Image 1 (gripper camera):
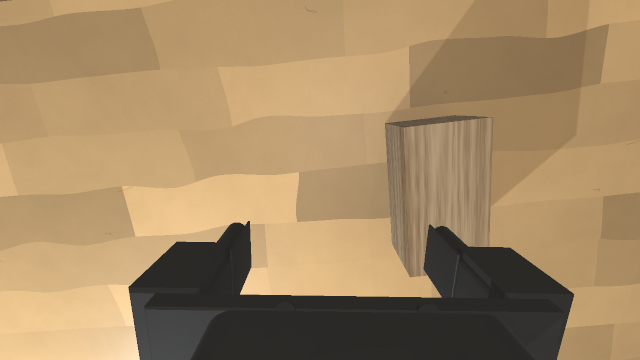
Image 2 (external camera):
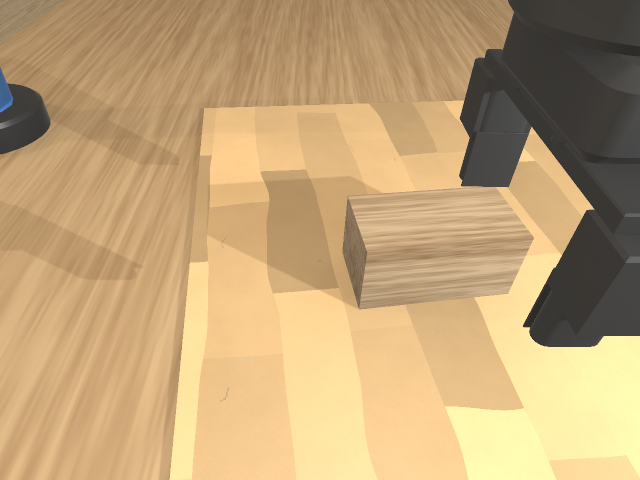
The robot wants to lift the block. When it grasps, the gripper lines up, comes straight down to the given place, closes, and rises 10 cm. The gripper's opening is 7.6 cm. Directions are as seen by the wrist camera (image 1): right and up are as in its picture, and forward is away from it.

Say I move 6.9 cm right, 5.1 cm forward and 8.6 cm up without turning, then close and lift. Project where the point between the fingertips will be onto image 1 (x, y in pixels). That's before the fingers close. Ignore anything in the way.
(446, 85)

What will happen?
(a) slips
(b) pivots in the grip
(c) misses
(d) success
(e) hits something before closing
c

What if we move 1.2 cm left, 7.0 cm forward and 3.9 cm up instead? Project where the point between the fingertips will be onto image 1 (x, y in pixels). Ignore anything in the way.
(314, 164)

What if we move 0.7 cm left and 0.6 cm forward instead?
(321, 242)

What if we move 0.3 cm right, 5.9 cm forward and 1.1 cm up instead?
(337, 207)

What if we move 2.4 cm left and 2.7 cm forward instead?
(290, 234)

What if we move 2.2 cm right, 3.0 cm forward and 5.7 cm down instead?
(376, 339)

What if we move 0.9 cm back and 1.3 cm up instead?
(340, 219)

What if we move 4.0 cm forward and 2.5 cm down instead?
(334, 274)

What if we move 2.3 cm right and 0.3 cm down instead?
(391, 252)
